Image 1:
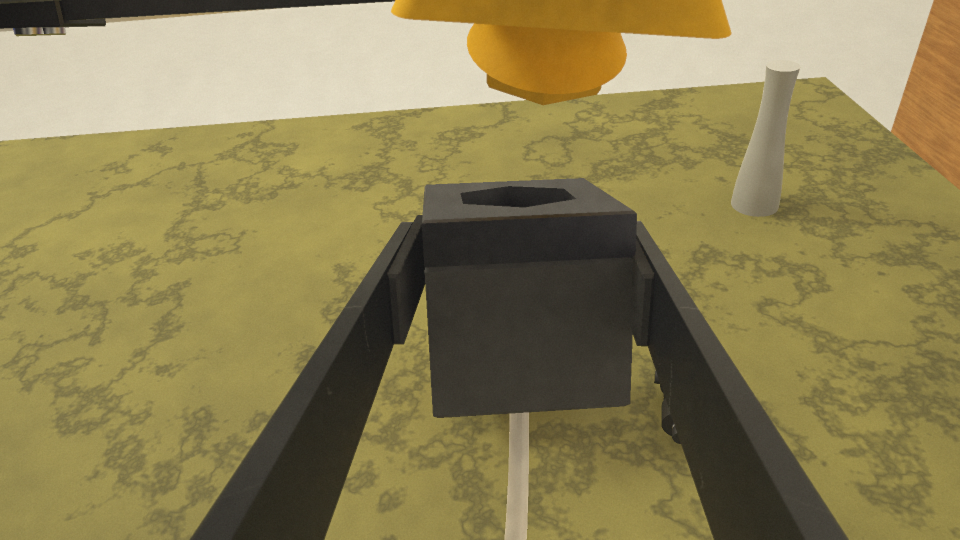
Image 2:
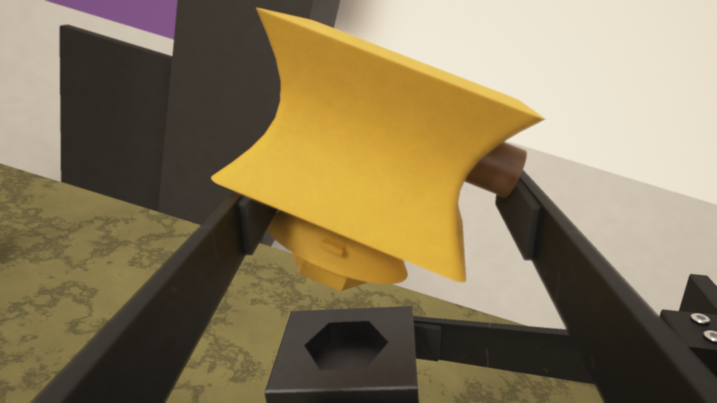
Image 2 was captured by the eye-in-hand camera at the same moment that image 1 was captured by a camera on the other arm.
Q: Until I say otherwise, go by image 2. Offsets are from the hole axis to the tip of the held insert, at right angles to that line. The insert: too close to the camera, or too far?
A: Too far

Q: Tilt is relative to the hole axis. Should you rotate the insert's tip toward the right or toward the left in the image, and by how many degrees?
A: Toward the right, 25°

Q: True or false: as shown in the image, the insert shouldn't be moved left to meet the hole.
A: True

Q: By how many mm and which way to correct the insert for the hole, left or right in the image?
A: 2 mm right

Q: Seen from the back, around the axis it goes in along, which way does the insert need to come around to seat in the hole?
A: Counterclockwise

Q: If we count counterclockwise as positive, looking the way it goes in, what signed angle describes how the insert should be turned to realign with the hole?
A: 7°
